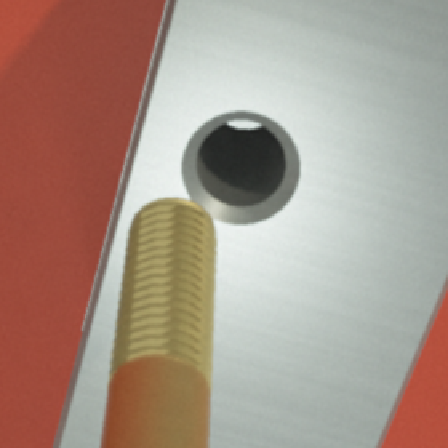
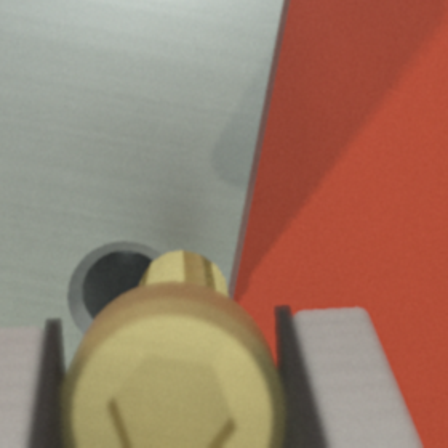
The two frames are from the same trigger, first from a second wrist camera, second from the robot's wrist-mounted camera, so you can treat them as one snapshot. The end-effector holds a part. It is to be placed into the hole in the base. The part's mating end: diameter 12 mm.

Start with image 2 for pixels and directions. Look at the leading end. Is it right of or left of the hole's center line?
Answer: right

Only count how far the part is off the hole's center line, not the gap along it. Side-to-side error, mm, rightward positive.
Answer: 8.1 mm

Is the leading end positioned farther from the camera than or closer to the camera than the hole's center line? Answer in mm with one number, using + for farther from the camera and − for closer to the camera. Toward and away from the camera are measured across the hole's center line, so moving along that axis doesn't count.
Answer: -5.1

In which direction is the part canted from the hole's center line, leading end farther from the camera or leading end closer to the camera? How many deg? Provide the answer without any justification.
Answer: farther, 12°

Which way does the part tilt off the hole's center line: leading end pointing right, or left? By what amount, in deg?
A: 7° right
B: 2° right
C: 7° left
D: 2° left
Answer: B
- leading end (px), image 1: (173, 232)
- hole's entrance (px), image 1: (240, 169)
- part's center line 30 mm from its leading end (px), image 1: (160, 382)
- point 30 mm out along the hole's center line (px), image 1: (234, 256)
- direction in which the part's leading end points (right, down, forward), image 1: [0.05, -0.67, 0.74]
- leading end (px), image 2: (183, 294)
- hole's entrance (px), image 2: (124, 297)
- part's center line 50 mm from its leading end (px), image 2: (175, 375)
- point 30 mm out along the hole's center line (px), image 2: (119, 386)
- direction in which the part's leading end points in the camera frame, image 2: [0.06, 0.07, 1.00]
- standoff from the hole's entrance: 12.6 mm
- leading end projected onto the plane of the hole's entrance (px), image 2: (180, 262)
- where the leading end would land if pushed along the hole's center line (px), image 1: (179, 198)

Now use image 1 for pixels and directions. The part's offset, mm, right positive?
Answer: -7.9 mm

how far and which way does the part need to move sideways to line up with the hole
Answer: 7.9 mm right
